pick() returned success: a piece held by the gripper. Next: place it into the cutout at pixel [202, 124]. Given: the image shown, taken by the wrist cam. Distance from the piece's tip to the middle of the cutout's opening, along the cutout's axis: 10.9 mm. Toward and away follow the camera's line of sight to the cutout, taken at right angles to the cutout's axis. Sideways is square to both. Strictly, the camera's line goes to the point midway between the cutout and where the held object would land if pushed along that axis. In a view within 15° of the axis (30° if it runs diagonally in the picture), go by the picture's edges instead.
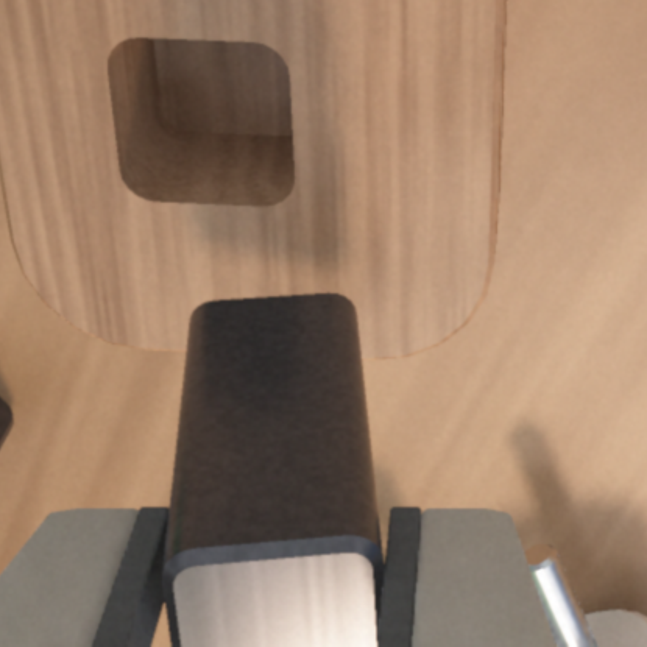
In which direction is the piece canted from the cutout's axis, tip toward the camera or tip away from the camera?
Away

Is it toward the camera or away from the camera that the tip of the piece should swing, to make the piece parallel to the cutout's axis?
Toward

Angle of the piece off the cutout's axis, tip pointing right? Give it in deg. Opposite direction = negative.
-8.1

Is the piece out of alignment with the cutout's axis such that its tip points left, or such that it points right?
Left

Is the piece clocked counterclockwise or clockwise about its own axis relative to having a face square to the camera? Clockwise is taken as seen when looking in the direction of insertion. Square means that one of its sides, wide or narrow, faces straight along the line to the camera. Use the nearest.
Counterclockwise

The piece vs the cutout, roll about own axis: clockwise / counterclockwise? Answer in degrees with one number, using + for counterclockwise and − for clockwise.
+1.4

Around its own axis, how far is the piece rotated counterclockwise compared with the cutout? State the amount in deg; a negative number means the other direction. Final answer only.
+1.4

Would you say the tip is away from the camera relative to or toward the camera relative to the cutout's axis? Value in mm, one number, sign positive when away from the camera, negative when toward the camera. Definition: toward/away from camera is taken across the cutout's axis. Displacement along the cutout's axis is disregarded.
+13.6

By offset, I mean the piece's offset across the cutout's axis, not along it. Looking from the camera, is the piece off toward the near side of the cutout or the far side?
Far side
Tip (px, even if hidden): [277, 363]
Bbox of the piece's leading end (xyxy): [197, 295, 353, 429]
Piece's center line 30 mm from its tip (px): [278, 586]
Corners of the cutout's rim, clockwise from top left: [103, 35], [288, 43], [296, 208], [123, 200]
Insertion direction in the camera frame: [0.04, -0.51, 0.86]
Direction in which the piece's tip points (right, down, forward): [-0.13, -0.46, 0.88]
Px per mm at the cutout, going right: 11.6
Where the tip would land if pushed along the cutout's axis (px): [297, 298]
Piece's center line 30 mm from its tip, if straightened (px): [204, 607]
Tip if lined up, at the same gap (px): [174, 180]
